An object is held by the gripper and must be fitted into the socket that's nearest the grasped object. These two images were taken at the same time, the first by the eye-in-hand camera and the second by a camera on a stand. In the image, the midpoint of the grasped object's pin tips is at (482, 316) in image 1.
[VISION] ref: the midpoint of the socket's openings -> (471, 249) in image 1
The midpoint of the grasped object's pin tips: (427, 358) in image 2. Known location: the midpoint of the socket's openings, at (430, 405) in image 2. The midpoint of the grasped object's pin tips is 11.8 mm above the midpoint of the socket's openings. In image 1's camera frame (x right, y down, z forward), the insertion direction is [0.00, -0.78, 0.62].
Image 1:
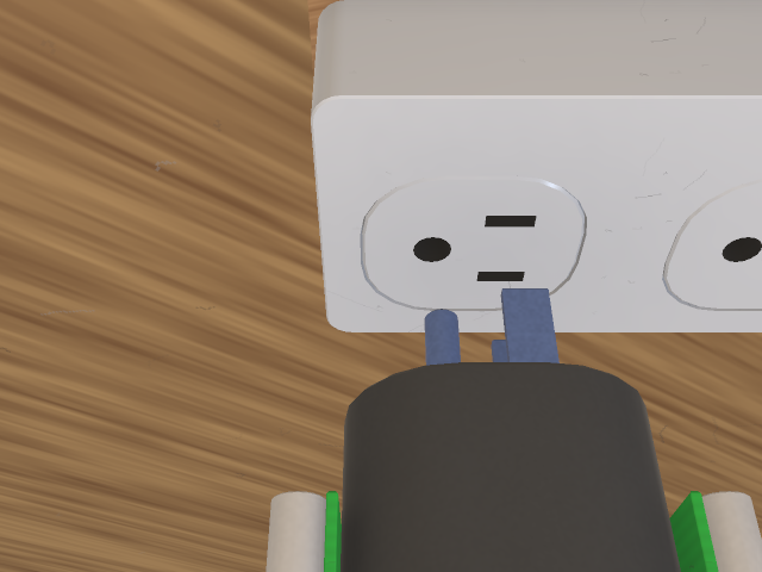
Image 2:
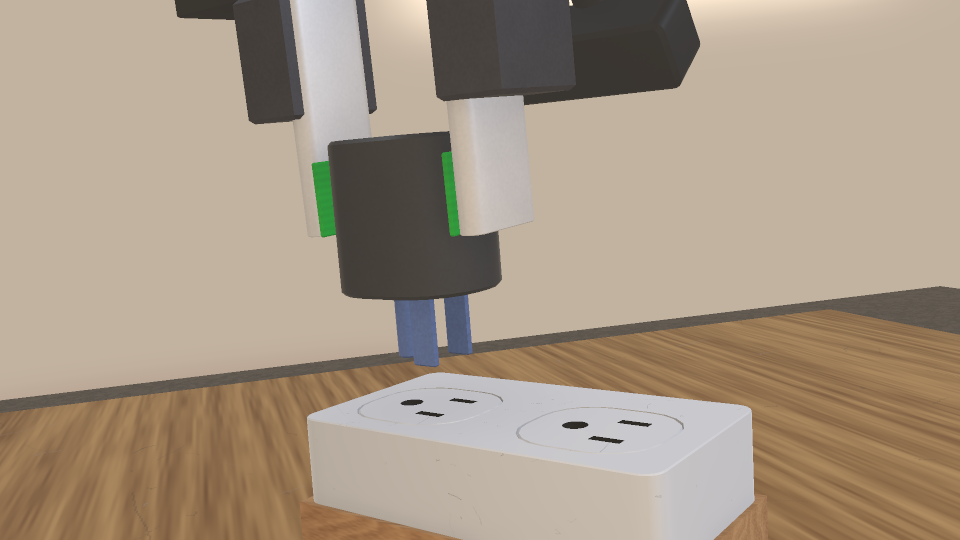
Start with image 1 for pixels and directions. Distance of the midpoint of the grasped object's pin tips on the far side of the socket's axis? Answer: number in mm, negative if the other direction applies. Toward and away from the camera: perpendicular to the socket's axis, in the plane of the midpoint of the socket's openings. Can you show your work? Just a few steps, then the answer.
Image 1: leading end at (482, 316), socket at (471, 249)
Image 2: leading end at (427, 358), socket at (430, 405)
Let g be the gap along the axis, d the offset away from image 1's camera, and s the offset to the right in image 1
s ≈ 0.7 mm
In image 1 it looks 9.6 mm out along the axis: 0.76 g + 0.65 d = 9.6
In image 2 it looks 11.2 mm out along the axis: 0.97 g - 0.21 d - 0.14 s = 11.2
Solving: g = 11.8 mm, d = 0.9 mm
Final answer: 0.9

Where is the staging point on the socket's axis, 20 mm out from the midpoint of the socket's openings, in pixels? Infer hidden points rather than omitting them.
(481, 361)

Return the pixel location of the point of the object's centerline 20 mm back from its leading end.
(493, 444)

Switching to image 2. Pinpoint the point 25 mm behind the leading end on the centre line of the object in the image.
(418, 254)

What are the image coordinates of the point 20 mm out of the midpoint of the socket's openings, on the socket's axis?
(424, 323)

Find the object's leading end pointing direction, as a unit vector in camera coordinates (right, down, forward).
[0.08, 0.99, 0.13]

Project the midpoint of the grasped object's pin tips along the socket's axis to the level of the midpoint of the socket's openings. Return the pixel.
(430, 406)

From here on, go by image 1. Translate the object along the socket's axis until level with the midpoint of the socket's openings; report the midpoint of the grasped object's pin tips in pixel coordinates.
(476, 253)

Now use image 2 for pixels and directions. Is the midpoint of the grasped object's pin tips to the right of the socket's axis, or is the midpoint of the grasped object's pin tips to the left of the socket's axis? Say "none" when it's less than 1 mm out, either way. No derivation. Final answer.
none

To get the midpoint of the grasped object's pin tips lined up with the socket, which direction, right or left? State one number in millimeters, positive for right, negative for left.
-0.1

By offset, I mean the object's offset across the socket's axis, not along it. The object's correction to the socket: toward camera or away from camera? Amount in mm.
Away from camera, 1.1 mm.

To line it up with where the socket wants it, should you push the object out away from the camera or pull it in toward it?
Push out
